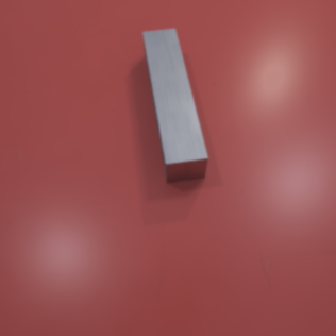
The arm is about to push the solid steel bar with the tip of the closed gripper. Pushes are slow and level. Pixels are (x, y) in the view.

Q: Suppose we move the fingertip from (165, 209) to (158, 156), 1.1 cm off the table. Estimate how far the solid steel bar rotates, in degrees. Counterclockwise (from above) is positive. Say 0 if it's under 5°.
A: 0
